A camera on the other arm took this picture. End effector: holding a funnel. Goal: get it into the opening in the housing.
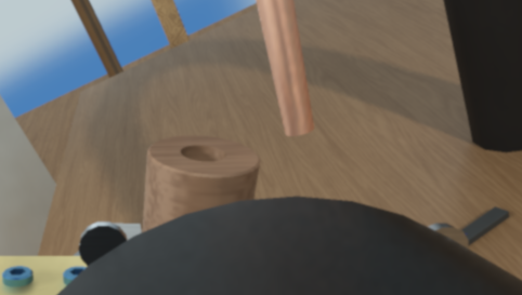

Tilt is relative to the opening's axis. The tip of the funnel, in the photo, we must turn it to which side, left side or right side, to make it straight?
left
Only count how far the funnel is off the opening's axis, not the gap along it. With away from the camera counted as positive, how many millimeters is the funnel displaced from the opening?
17.1 mm
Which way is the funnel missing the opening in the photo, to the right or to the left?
It's missing it to the right.
